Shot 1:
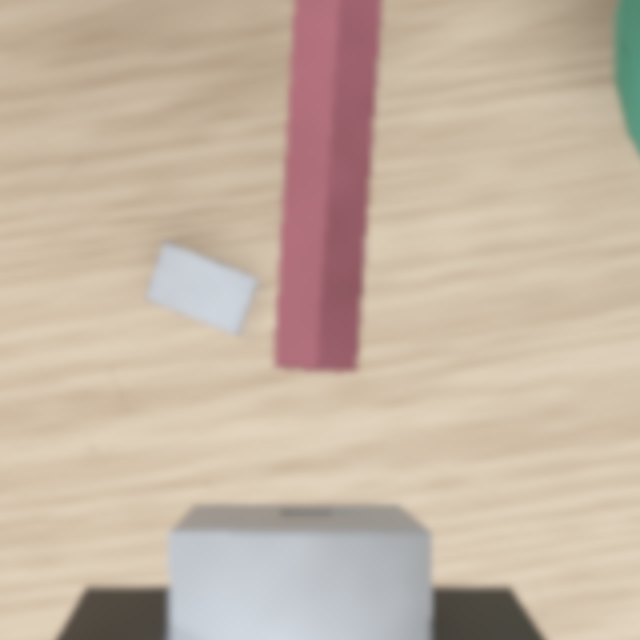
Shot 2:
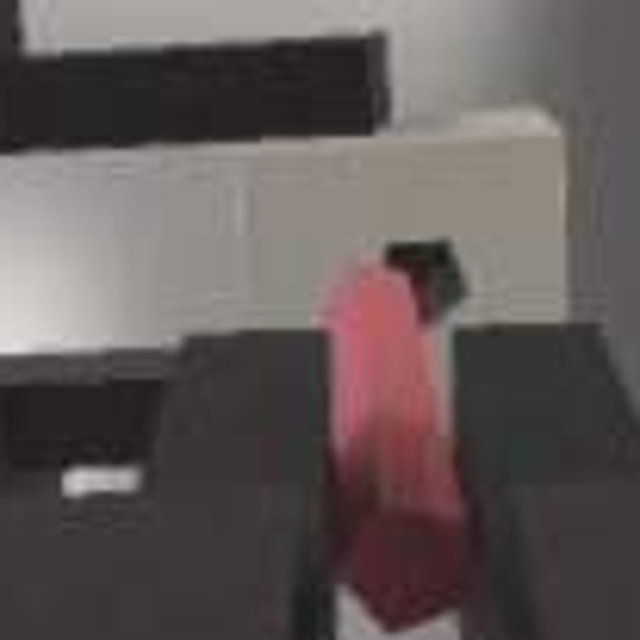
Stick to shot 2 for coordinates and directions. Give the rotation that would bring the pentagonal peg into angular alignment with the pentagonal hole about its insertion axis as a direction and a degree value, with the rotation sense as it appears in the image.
anticlockwise 17.4 deg
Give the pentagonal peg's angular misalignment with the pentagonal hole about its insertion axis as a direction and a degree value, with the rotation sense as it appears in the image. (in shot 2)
clockwise 17.4 deg
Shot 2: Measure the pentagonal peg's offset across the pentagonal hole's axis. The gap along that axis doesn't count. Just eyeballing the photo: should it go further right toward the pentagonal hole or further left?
It should go further right.
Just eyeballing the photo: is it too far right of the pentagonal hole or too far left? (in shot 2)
It's too far left.
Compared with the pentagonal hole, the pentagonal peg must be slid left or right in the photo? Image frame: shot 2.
Right
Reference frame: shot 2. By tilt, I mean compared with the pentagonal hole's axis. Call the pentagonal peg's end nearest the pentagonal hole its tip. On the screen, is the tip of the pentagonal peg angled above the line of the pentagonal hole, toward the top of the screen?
Yes
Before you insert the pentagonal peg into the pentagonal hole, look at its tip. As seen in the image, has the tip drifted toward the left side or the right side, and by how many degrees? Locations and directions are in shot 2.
The left side, 1.6 degrees
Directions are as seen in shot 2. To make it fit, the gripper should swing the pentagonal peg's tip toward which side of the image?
Right
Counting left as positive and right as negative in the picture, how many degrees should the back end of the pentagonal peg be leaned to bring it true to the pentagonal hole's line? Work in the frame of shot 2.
1.6°
